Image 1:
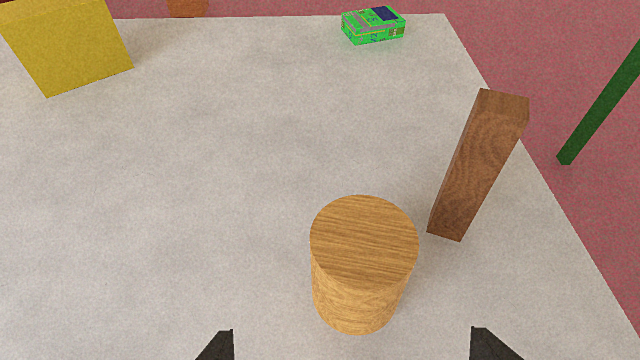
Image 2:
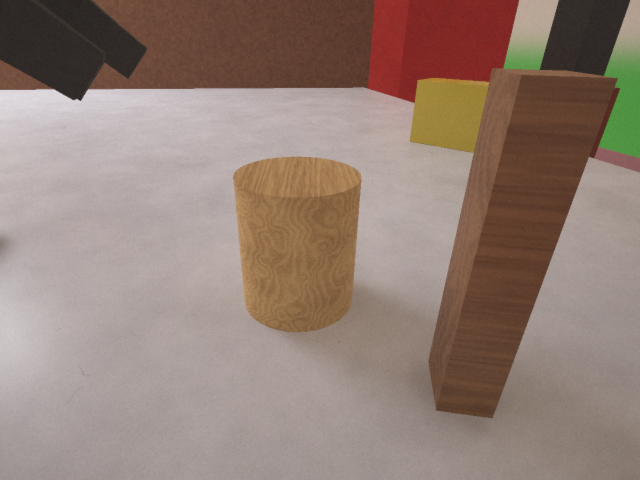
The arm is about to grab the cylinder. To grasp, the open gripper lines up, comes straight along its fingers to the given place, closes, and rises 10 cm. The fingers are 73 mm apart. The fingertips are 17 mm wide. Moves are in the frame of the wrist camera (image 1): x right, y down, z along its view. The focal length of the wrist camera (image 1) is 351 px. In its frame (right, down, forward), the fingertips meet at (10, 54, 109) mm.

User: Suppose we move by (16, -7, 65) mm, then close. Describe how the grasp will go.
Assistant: It slips out of the fingers as they lift.
